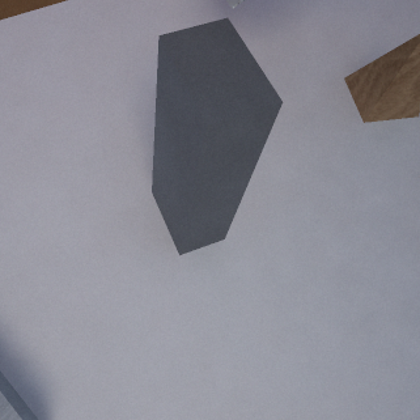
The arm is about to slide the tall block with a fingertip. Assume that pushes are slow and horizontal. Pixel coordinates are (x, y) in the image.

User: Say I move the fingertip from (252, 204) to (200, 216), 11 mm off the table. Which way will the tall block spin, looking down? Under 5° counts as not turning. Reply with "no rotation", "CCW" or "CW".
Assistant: CW
